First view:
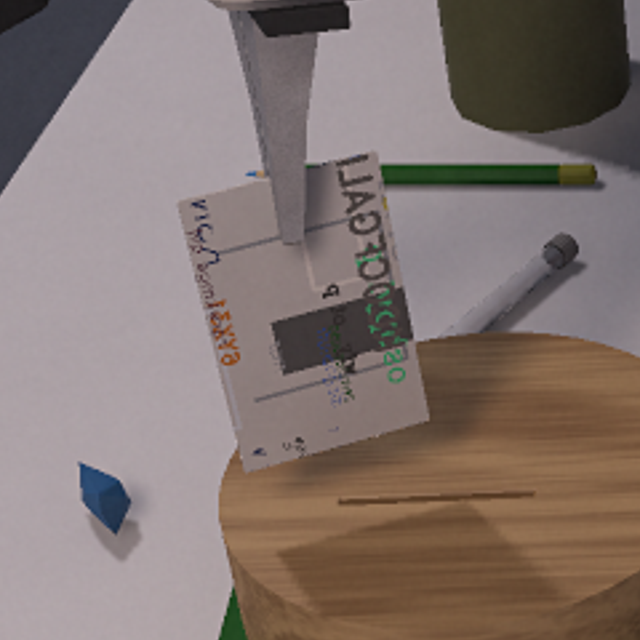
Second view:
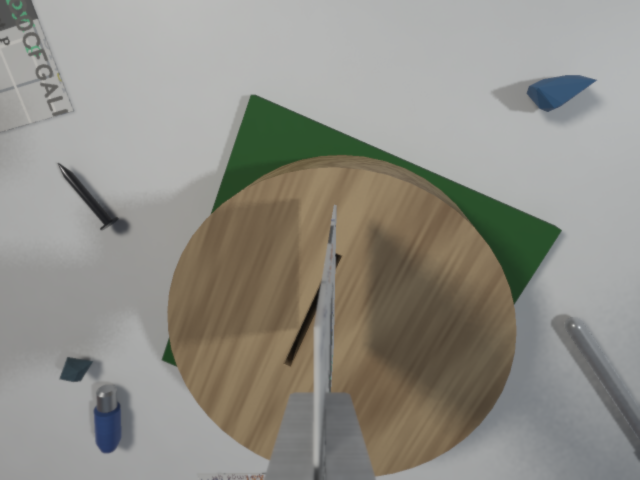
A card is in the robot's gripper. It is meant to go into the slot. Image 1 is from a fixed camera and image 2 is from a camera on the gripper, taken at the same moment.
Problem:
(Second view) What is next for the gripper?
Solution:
Tilt the card's rear end 3 deg to the left, pivoting on its tip. Turn it 22 deg clockwise, as seen from its rear end. Move the card 5.1 mm to the left and 25.3 mm away from the viewer. Then guide it straight in.
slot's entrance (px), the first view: (436, 497)
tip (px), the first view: (338, 446)
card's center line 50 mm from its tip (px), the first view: (304, 293)
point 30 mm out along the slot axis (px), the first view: (423, 411)
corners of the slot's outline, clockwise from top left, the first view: (340, 498), (534, 489), (534, 496), (338, 504)
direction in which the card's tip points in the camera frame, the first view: [0.10, 0.84, 0.54]
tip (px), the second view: (333, 279)
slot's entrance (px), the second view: (311, 313)
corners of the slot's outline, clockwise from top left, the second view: (334, 253), (341, 256), (290, 367), (283, 364)
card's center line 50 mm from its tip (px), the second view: (326, 356)
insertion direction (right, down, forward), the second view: [0.11, -0.31, 0.95]
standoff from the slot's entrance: 18.8 mm
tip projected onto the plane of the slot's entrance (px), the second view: (337, 261)
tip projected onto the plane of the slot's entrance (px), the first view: (348, 499)
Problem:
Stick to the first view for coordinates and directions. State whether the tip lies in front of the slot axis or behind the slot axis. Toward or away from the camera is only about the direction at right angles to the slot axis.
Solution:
behind
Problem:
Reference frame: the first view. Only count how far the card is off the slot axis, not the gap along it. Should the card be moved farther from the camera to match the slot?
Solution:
No
